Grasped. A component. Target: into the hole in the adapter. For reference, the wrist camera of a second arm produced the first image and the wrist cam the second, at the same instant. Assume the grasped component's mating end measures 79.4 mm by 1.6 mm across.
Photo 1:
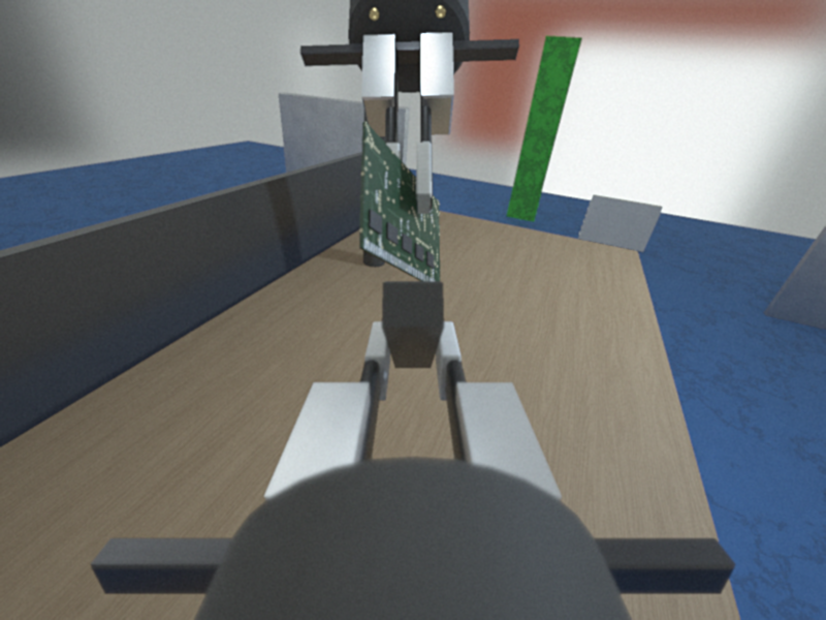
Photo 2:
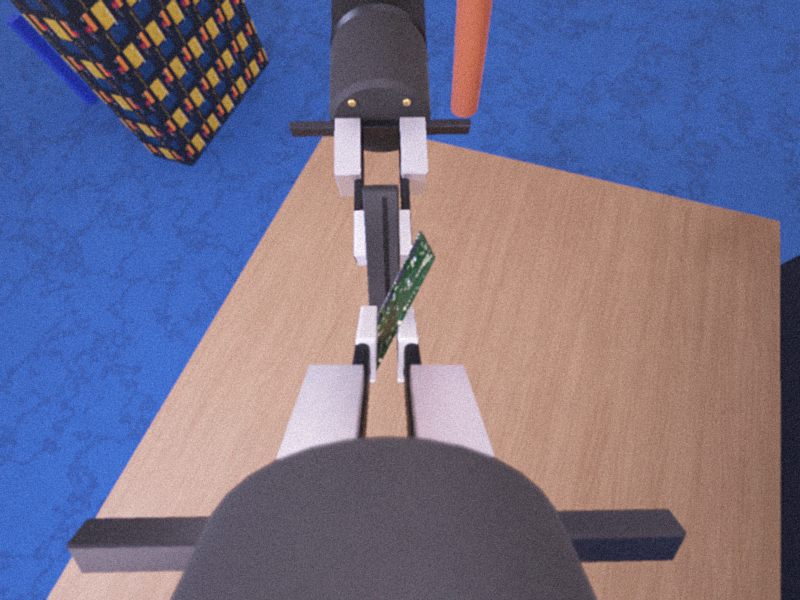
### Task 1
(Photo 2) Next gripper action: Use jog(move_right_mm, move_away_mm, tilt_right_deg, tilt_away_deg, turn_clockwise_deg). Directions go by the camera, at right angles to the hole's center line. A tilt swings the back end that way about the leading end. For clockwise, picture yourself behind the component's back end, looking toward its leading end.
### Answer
jog(-0.6, -8.1, 0, 7, -26)

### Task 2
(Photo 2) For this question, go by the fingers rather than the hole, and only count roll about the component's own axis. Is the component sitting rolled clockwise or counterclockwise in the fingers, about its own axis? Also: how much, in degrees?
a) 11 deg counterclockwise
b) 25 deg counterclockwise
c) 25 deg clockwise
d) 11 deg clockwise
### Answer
c
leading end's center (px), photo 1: (407, 273)
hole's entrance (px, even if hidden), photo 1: (408, 316)
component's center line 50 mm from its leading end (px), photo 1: (407, 178)
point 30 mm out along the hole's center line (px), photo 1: (408, 254)
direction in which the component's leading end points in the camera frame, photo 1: [0.00, 0.98, -0.18]
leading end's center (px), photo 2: (388, 297)
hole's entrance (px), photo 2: (386, 267)
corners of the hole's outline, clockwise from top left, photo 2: (381, 197), (387, 197), (391, 325), (386, 325)
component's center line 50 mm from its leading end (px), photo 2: (387, 339)
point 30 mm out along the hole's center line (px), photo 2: (386, 288)
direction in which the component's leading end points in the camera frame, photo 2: [-0.03, -0.35, 0.94]
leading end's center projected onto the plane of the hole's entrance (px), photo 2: (388, 279)
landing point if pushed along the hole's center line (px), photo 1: (407, 321)
